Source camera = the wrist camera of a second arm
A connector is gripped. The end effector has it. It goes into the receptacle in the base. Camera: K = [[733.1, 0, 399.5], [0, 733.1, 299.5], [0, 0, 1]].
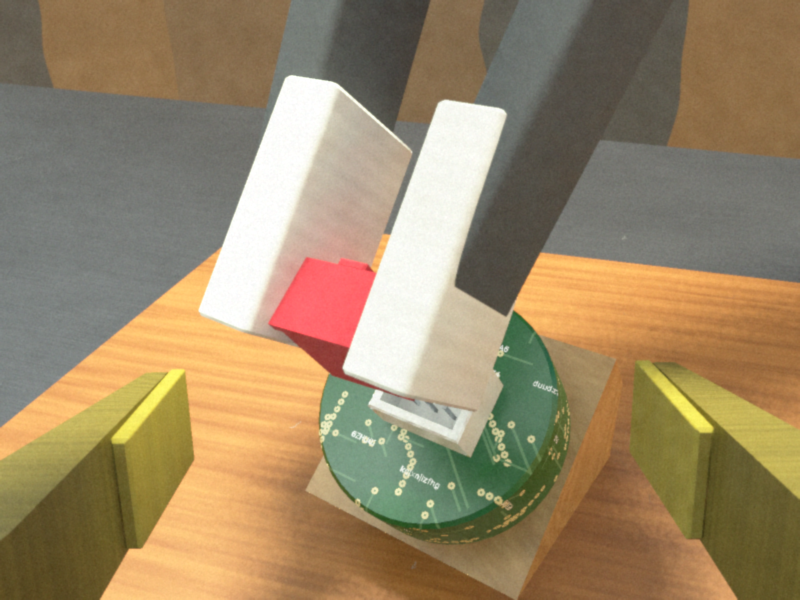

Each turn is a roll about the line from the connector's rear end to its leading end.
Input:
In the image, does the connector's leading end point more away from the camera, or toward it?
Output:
away
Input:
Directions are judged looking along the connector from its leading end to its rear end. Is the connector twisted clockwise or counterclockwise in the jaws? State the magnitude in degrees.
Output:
4° clockwise
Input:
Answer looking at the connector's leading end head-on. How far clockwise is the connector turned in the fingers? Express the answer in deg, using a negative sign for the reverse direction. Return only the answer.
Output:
4
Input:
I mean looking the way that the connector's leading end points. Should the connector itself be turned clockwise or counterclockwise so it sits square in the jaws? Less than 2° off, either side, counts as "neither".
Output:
clockwise
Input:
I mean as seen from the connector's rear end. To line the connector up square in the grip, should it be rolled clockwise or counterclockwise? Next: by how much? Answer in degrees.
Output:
4° clockwise
